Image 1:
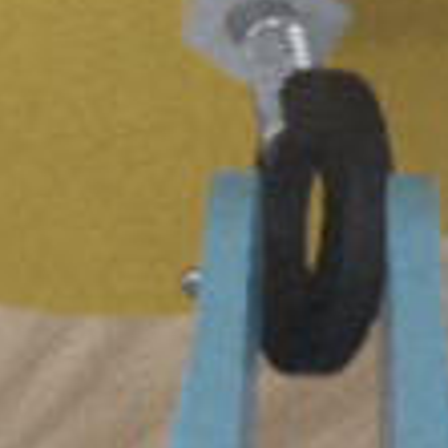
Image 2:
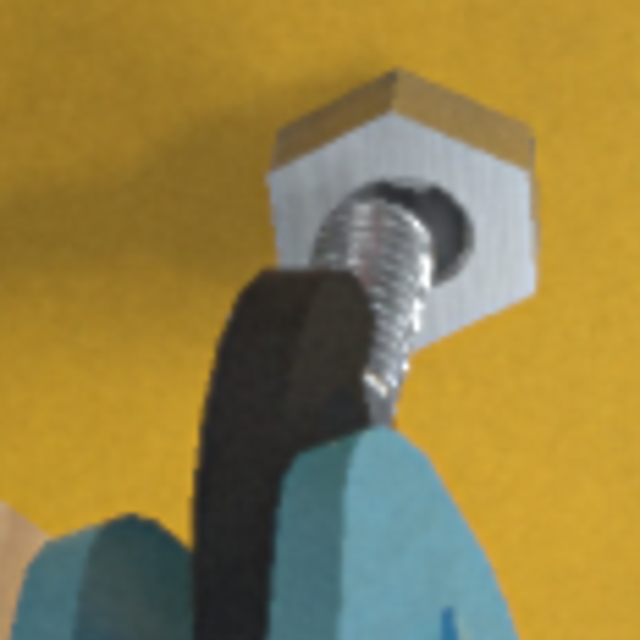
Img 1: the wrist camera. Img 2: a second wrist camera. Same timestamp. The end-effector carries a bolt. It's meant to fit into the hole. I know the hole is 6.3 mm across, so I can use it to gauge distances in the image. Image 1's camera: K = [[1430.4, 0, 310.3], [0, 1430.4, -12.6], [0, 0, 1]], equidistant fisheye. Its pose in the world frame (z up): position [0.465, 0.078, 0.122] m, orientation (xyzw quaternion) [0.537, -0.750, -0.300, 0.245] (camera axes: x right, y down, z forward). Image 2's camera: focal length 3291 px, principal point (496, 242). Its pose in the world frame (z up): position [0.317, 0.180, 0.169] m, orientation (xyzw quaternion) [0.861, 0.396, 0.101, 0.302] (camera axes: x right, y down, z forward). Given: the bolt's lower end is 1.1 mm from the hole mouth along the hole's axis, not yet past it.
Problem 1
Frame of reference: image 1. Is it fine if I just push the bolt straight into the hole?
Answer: No. Tilt the bolt's tail end 6.4° to the left and 2.4° away from the viewer, pivoting on its tip. Move the bolt 1.0 mm to the left and 0.8 mm toward the viewer. Then push it straight in.
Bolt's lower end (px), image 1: (277, 41)
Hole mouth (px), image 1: (265, 26)
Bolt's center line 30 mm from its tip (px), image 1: (338, 340)
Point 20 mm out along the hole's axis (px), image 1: (271, 220)
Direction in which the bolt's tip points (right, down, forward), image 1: [-0.16, -0.67, 0.72]
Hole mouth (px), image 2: (403, 234)
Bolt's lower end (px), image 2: (376, 242)
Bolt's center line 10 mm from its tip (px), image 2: (338, 384)
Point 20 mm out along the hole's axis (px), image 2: (363, 504)
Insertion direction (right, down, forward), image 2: [0.07, -0.60, 0.80]
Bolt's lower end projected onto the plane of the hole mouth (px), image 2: (378, 228)
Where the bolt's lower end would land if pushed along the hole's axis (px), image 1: (277, 31)

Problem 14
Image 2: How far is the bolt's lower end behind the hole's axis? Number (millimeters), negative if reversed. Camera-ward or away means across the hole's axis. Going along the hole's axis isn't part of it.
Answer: -0.1

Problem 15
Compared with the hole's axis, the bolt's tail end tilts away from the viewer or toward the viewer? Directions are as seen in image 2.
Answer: Away

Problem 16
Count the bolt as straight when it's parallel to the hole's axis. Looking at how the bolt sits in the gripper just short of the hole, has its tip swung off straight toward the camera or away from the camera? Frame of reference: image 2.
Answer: Its tip has swung 5.5° toward the camera.
